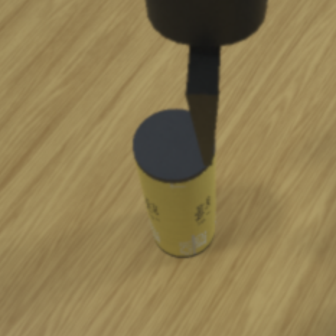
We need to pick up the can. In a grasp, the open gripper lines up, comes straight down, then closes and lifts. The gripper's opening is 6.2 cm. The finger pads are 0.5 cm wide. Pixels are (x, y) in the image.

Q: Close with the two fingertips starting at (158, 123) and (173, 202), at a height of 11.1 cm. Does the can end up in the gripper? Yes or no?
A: Yes
